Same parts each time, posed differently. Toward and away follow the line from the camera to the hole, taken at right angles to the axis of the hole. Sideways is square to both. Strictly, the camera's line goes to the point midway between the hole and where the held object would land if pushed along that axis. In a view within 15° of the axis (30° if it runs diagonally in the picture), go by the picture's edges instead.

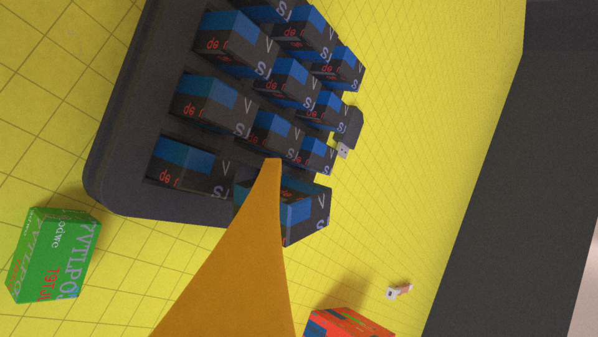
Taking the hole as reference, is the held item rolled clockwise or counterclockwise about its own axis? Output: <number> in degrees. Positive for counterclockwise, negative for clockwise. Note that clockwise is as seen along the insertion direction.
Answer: 23.9
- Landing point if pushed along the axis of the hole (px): (215, 178)

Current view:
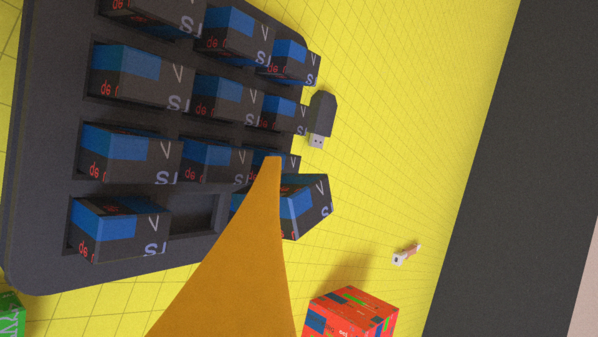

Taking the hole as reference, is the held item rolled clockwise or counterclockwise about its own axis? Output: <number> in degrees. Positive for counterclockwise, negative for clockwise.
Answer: 19.6

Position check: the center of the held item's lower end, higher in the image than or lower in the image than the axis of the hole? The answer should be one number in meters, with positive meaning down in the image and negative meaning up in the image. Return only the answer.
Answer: -0.0155
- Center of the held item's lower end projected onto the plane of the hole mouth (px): (209, 182)

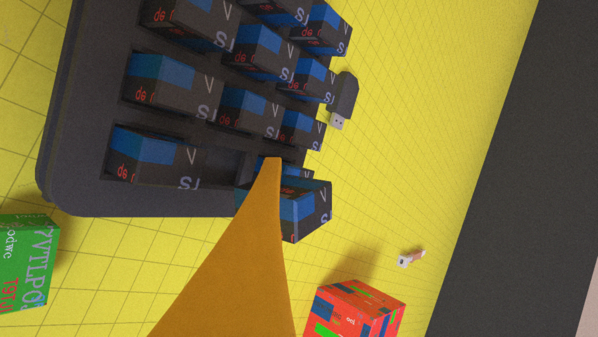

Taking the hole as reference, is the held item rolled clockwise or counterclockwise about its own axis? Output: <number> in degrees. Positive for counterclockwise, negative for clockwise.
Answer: 18.4

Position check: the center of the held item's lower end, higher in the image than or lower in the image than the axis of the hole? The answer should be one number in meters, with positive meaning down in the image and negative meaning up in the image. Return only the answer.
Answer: 0.0070
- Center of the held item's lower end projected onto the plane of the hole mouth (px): (215, 180)

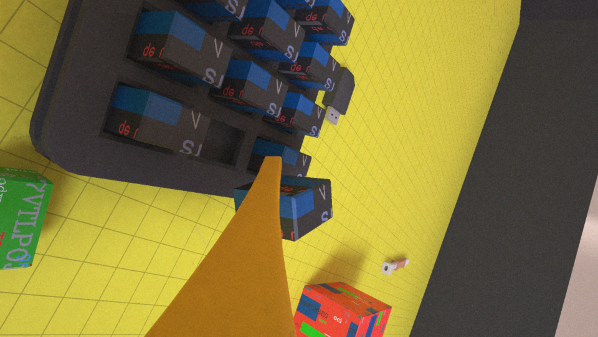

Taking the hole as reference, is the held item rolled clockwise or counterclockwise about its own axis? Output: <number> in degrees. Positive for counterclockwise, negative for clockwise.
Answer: 22.1

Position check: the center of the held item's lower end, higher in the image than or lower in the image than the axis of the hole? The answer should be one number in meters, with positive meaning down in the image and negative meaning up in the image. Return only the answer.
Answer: 0.0176
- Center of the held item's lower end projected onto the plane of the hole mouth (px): (212, 181)

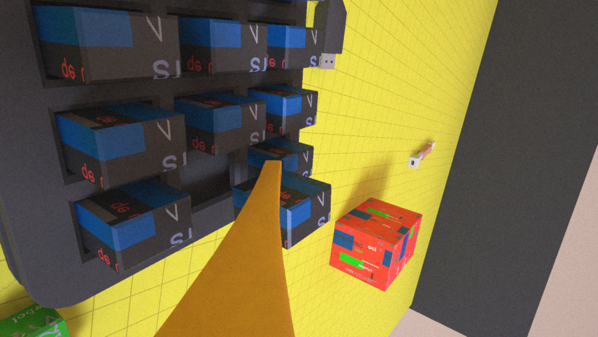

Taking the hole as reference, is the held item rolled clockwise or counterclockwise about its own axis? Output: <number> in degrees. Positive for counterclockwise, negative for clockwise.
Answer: 1.9
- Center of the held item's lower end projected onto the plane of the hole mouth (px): (229, 182)

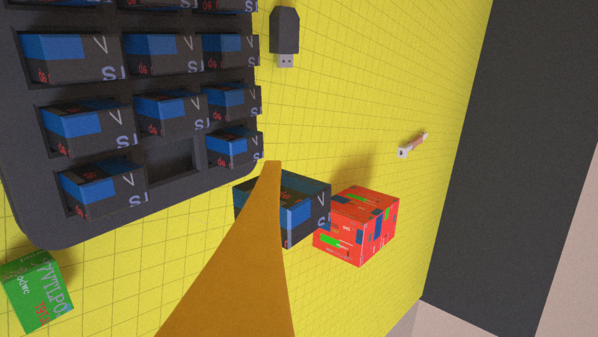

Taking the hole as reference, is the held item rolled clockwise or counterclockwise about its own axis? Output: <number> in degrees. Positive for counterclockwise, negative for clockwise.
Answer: 0.0

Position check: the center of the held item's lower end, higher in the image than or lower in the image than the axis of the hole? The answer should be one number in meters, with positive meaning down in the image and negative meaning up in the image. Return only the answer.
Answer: 0.0000
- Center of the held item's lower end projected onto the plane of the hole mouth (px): (173, 160)
